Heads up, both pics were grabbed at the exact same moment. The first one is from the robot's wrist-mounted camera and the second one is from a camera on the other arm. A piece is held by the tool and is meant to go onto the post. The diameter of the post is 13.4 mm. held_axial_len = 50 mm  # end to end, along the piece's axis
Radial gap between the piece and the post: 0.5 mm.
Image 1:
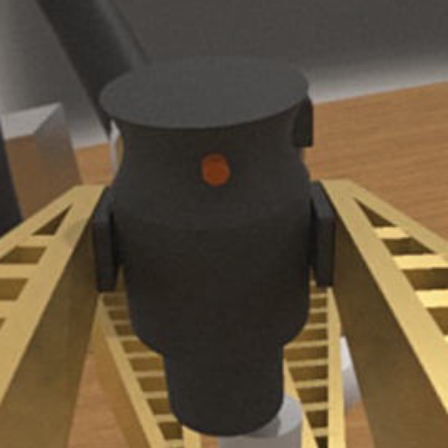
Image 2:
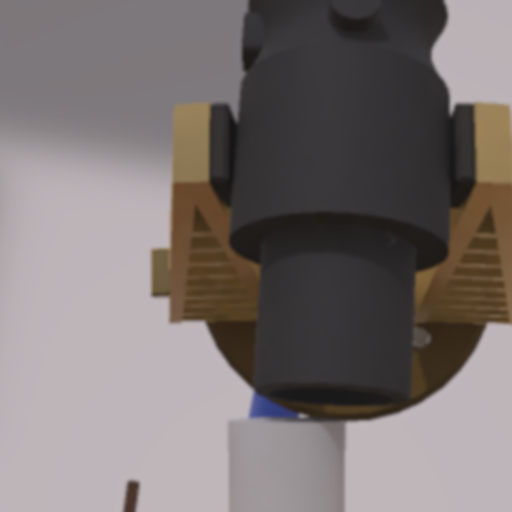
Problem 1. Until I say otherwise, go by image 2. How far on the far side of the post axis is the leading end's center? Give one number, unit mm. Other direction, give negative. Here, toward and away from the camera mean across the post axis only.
-0.8
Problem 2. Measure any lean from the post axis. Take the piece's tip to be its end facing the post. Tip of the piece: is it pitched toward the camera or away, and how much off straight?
Toward, 8°
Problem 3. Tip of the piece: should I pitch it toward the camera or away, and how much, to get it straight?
Away, 8°
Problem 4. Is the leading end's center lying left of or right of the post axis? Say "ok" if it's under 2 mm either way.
Right
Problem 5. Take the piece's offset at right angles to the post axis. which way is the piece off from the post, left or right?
right
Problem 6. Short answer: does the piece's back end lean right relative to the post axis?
Yes
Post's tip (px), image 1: [259, 411]
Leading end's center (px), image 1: [226, 397]
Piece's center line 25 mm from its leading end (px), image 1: [216, 262]
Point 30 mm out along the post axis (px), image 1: [260, 234]
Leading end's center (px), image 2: [331, 397]
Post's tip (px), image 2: [286, 419]
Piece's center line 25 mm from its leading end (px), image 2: [341, 189]
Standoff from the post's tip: 2.6 mm
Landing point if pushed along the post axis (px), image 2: [331, 420]
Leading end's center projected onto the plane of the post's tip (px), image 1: [226, 411]
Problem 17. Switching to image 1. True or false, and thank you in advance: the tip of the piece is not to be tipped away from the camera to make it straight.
True
